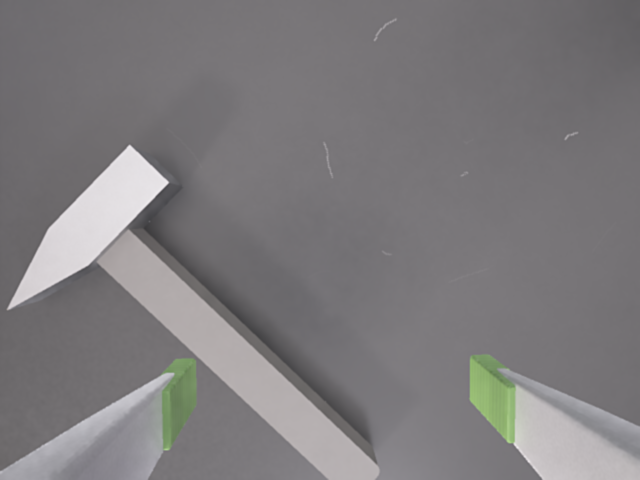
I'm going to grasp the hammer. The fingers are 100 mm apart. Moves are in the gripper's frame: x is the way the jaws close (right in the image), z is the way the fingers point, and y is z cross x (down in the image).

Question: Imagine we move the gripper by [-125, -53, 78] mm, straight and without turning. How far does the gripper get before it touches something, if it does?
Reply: All the way

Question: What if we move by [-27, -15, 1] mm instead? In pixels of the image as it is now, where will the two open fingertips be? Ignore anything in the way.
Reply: [121, 340] and [396, 336]

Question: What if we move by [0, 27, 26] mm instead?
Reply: [213, 421] and [445, 416]

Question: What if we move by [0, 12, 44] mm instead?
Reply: [221, 371] and [433, 368]

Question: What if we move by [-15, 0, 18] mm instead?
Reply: [170, 366] and [416, 362]

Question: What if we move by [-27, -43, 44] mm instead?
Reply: [160, 254] and [376, 252]

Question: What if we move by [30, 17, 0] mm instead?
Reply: [279, 427] and [547, 422]

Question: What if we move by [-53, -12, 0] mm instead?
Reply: [45, 351] and [325, 348]
